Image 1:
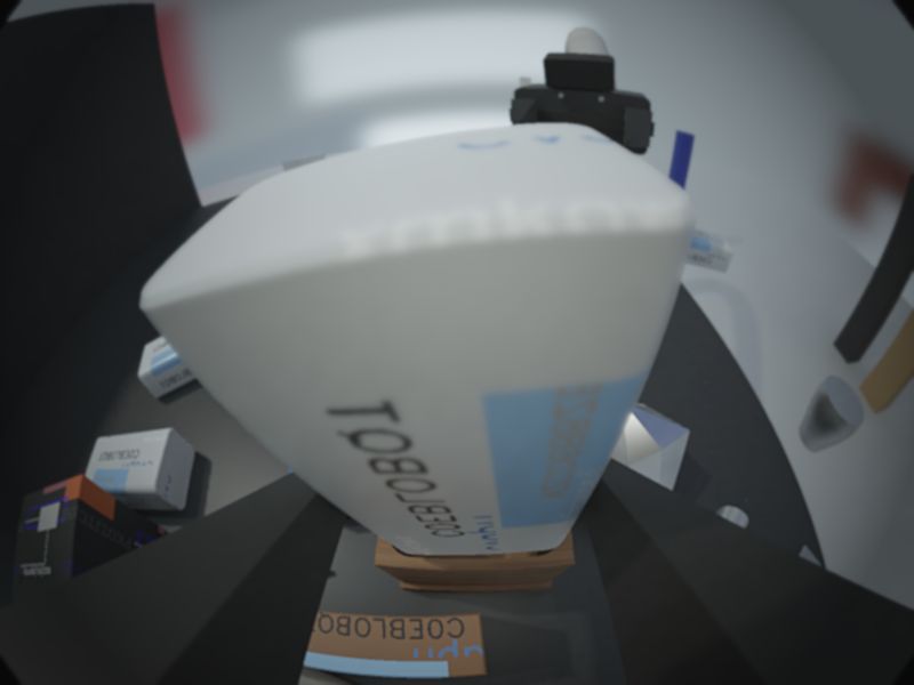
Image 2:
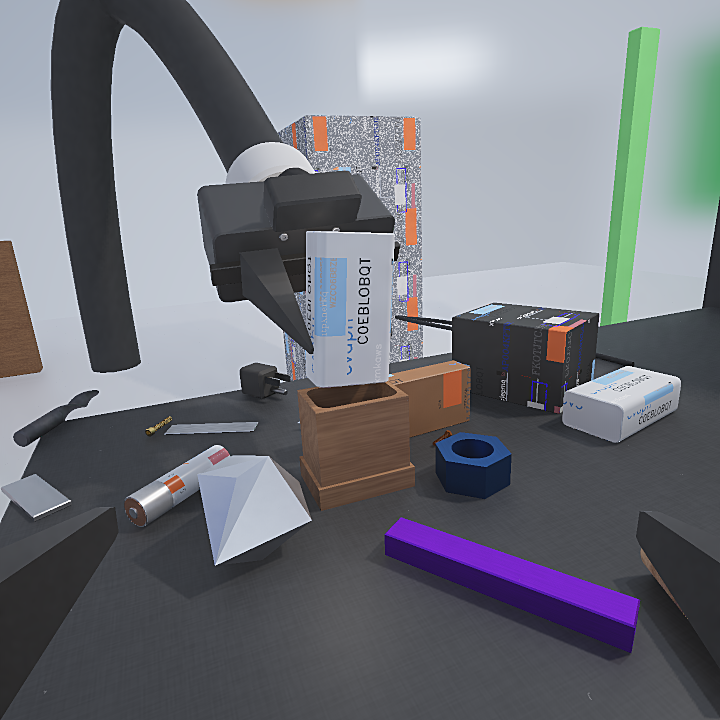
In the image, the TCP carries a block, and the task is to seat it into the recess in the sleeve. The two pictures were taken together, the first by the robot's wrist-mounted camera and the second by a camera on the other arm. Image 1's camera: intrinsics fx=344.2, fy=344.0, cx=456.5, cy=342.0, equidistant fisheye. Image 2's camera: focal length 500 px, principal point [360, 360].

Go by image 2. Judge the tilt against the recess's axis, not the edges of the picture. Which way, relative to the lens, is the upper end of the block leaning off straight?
Away from the lens

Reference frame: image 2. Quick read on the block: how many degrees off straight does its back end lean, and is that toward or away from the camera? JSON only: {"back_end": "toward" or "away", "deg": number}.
{"back_end": "away", "deg": 3}

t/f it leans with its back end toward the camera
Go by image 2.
false

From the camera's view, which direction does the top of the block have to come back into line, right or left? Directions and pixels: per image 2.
Left

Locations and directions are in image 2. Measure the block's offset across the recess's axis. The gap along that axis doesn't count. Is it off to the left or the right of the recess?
left

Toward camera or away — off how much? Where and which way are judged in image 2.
2.0 mm away from the camera.

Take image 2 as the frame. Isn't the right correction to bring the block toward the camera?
Yes
